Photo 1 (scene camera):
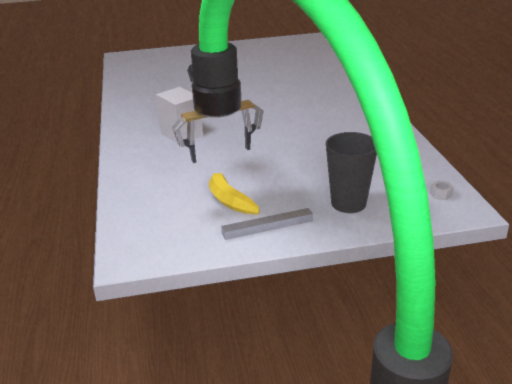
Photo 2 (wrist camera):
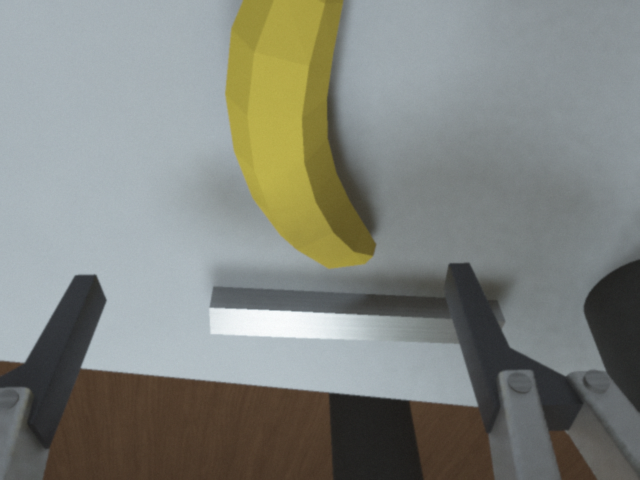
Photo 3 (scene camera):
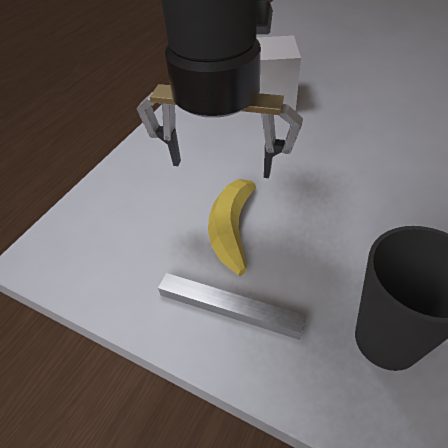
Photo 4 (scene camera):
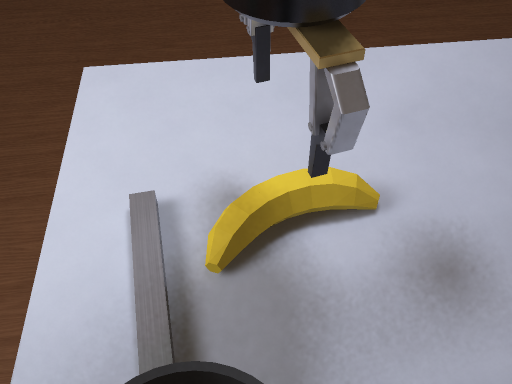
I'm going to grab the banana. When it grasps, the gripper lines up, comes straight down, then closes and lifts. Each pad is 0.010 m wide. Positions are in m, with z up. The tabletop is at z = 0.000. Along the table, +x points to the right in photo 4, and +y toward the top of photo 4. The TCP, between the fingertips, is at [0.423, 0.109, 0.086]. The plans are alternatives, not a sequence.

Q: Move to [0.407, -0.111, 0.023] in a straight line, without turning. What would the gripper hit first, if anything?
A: The cup

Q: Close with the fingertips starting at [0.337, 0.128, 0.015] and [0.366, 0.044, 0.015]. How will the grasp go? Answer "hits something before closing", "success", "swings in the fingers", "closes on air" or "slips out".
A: closes on air

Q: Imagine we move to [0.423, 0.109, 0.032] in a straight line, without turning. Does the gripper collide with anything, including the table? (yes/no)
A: no

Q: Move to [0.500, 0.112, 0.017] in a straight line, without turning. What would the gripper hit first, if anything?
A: Nothing
